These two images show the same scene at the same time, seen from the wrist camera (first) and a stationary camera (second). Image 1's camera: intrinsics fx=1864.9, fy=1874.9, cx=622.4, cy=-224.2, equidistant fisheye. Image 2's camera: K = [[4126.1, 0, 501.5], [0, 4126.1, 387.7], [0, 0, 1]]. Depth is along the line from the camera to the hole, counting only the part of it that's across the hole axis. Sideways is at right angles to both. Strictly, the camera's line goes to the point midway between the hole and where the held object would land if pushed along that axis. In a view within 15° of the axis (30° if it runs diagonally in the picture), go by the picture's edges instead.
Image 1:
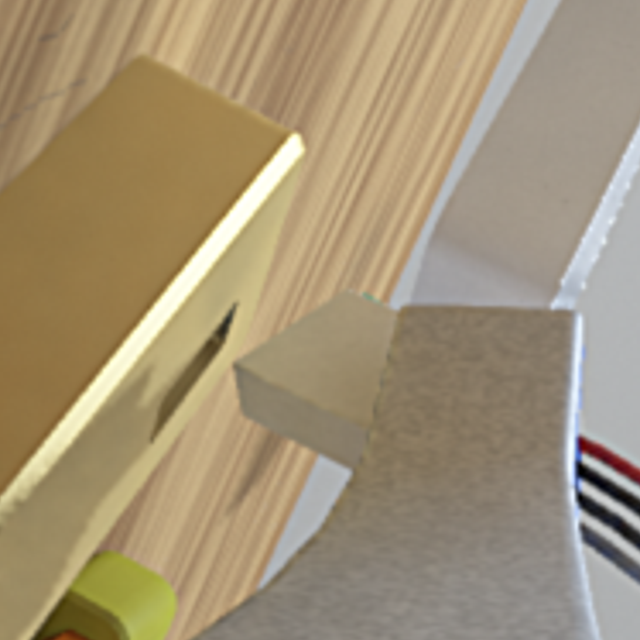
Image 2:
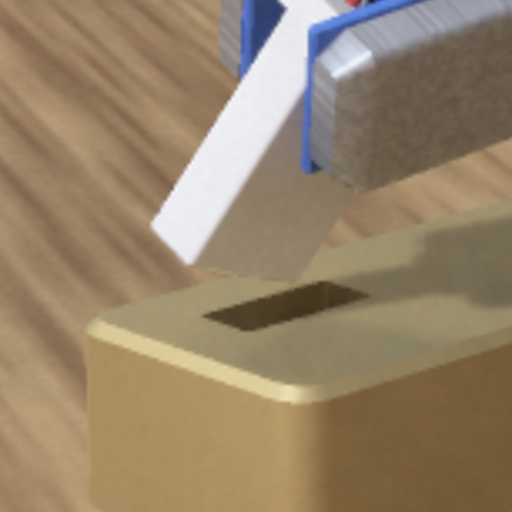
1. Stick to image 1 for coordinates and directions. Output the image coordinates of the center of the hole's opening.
(194, 371)
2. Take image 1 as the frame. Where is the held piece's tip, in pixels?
(293, 350)
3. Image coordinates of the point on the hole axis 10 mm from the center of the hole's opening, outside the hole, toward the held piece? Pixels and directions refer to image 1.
(332, 443)
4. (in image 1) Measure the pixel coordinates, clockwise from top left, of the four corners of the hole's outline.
(240, 296), (225, 343), (148, 448), (161, 400)
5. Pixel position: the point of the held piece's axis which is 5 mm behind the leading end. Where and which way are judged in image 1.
(348, 375)
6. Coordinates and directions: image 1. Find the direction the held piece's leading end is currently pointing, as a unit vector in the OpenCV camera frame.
[-0.81, -0.15, 0.57]
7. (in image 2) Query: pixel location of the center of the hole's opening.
(287, 305)
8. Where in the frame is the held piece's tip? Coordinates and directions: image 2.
(223, 257)
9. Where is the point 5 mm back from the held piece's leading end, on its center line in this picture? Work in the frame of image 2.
(263, 194)
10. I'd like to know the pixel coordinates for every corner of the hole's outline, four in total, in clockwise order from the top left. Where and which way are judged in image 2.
(198, 315), (324, 280), (374, 296), (248, 332)
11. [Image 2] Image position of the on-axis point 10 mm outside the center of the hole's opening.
(287, 157)
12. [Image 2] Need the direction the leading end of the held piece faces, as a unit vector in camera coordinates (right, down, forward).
[-0.53, 0.79, 0.31]
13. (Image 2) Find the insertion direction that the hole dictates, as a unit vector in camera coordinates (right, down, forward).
[-0.02, 0.95, 0.33]
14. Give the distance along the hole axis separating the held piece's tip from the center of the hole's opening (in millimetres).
4.5 mm
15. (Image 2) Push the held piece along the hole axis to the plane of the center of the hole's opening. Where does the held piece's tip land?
(223, 324)
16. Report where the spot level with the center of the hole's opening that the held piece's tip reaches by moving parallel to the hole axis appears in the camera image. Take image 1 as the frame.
(233, 318)
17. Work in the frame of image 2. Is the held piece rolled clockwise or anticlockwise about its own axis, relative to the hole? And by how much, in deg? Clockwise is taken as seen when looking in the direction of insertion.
anticlockwise, 0.8°
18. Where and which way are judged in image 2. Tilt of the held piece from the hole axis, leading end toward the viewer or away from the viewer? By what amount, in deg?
away, 4.1°
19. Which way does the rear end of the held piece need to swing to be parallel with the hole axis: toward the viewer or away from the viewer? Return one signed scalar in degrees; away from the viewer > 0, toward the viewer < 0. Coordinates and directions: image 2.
4.1
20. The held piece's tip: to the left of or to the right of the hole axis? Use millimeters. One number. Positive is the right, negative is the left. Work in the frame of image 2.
-4.1
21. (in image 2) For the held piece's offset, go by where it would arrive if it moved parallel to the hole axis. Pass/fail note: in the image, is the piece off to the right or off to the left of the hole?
Off to the left
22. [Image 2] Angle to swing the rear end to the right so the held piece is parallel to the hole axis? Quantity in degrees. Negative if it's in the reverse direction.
-30.9
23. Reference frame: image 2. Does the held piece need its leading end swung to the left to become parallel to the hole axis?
no
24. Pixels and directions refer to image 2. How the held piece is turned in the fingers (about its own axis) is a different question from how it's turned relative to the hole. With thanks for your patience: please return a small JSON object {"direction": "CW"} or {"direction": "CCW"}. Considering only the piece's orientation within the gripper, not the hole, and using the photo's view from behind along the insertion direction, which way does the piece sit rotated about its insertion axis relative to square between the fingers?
{"direction": "CCW"}
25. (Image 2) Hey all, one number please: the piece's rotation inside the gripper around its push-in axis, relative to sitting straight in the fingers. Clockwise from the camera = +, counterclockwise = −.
-5.2°
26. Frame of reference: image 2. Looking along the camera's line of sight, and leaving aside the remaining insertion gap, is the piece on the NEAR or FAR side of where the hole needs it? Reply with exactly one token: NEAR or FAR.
NEAR
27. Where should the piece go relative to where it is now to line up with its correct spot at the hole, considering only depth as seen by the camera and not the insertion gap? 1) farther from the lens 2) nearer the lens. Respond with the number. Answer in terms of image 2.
1
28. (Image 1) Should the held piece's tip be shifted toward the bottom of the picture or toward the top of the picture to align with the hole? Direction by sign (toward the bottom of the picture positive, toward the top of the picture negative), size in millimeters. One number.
4.3
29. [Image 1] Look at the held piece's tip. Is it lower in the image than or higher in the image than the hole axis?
higher
